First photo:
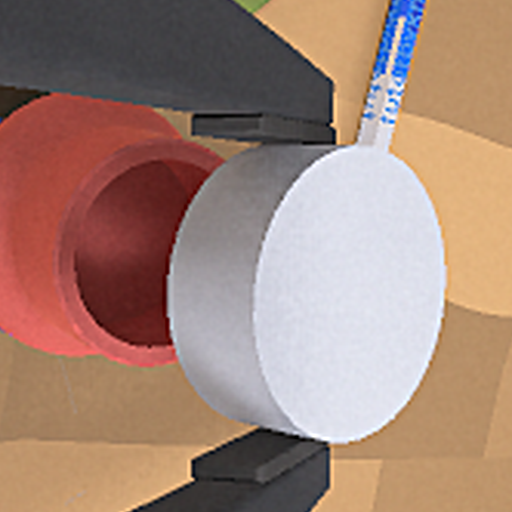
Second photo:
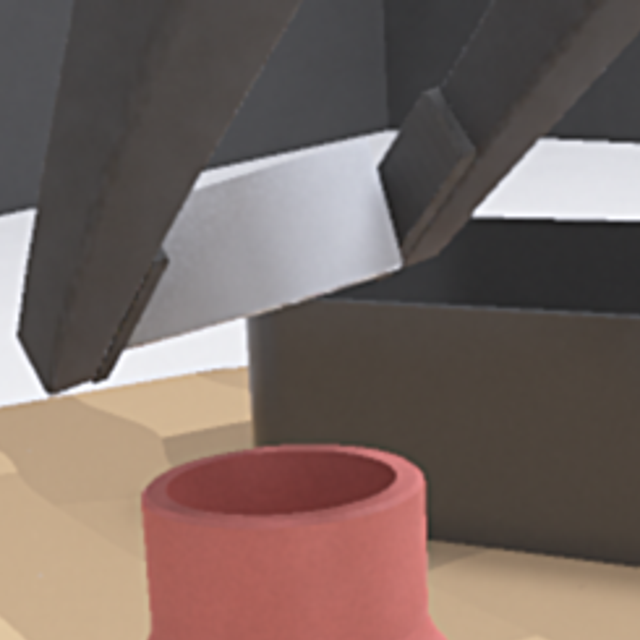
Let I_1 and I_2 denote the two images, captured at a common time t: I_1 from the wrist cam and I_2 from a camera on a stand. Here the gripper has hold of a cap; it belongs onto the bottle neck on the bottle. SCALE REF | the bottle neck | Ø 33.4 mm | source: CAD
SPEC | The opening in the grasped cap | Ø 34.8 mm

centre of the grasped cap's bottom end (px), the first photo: (270, 284)
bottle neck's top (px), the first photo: (161, 254)
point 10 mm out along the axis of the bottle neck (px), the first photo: (194, 267)
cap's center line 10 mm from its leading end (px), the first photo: (327, 291)
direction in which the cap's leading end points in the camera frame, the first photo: [-0.83, -0.11, 0.55]
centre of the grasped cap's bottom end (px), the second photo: (246, 311)
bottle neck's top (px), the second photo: (280, 481)
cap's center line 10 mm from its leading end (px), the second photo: (223, 230)
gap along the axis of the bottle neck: 19 mm
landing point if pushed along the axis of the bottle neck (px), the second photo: (256, 469)
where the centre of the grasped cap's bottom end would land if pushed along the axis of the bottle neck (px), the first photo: (201, 258)
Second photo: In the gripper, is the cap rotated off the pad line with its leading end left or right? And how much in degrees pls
2 degrees left
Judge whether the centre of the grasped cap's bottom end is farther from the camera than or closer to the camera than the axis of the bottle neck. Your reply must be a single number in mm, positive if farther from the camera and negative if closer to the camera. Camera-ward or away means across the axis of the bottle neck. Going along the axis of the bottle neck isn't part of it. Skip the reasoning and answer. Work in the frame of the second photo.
6
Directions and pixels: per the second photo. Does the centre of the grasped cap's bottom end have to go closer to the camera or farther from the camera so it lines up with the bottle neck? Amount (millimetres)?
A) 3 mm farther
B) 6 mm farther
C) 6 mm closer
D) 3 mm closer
C
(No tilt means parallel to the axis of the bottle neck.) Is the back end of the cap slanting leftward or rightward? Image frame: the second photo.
It slants leftward.
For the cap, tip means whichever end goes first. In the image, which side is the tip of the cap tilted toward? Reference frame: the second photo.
Right
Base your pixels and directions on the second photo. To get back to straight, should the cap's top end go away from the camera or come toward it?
Toward
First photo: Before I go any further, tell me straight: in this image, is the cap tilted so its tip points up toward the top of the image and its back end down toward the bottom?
No
